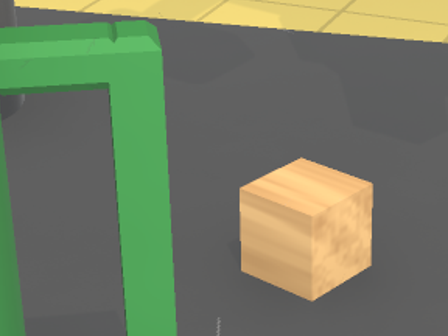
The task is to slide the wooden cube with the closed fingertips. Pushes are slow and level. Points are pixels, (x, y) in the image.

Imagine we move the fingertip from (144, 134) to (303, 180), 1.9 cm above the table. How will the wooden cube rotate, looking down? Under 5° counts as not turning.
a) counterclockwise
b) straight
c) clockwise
c
